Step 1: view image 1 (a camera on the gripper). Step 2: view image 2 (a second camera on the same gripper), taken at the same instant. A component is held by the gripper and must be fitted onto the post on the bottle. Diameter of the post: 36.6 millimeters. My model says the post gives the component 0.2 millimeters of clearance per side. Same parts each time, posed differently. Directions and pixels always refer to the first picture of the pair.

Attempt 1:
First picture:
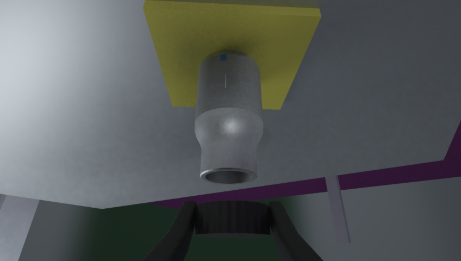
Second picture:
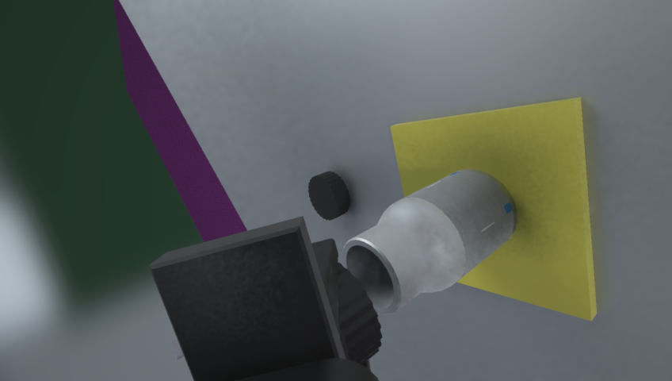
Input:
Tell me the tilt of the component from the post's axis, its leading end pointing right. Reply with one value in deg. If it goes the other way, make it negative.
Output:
0
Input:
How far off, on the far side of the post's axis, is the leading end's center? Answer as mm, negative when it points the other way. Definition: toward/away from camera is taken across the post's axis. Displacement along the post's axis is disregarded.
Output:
-4.7
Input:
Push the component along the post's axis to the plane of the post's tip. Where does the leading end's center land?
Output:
[232, 175]
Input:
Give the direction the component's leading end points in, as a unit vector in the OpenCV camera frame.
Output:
[0.00, -0.89, 0.45]

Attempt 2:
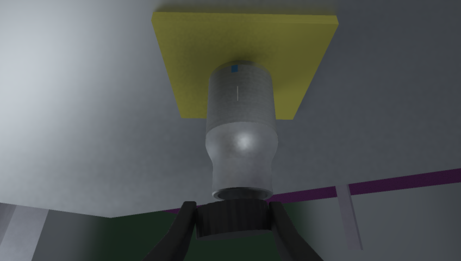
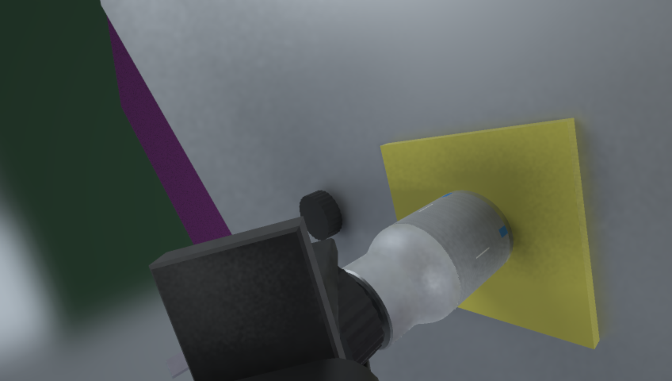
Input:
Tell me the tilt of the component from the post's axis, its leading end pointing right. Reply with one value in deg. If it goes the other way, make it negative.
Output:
-6
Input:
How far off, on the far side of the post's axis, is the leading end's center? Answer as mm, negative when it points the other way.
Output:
-0.6
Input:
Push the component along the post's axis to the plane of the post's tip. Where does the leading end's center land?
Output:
[231, 196]
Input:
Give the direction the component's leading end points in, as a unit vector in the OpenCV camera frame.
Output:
[-0.10, -0.88, 0.47]

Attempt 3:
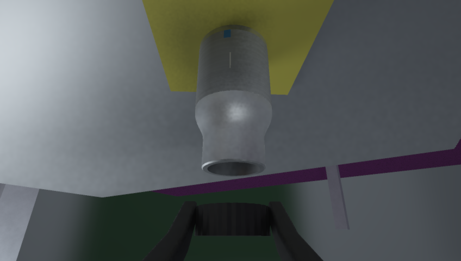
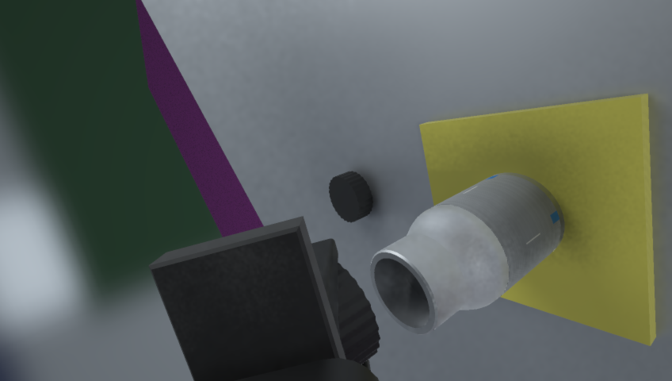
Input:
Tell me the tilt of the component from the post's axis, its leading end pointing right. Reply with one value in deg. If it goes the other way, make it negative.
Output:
0
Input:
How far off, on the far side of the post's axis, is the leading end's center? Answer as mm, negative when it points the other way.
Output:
12.6
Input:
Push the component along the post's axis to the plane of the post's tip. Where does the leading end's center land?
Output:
[232, 174]
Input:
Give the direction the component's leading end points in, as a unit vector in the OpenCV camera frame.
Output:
[0.00, -0.91, 0.41]

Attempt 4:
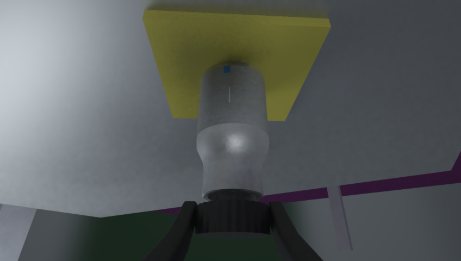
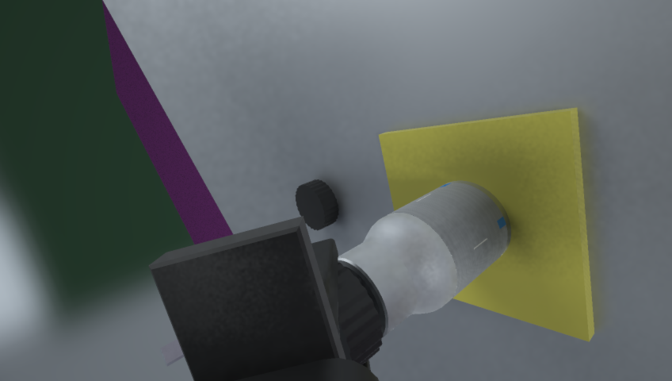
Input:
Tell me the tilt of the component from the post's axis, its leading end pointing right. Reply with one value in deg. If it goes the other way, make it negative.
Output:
0
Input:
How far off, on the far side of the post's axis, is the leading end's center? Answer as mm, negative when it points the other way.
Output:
0.0
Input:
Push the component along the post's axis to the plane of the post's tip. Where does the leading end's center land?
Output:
[232, 197]
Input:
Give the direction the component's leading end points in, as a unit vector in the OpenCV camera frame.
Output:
[0.00, -0.88, 0.47]

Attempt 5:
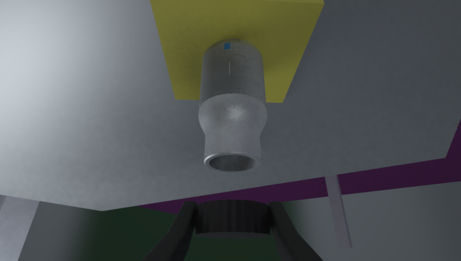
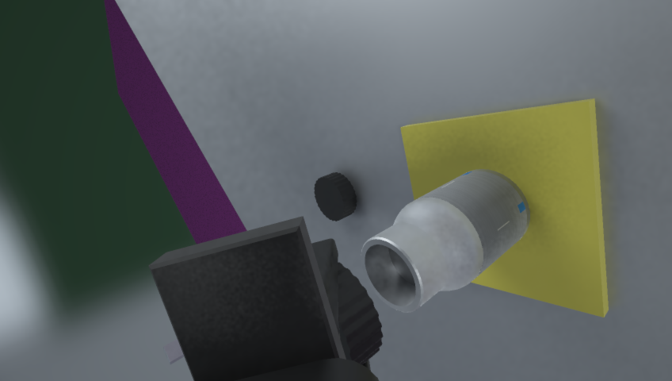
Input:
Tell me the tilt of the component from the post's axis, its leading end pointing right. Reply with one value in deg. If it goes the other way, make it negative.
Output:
0
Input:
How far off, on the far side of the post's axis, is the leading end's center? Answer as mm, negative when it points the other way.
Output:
0.0
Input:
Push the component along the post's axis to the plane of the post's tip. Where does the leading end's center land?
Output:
[232, 163]
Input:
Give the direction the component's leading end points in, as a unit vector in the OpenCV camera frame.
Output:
[0.00, -0.88, 0.47]
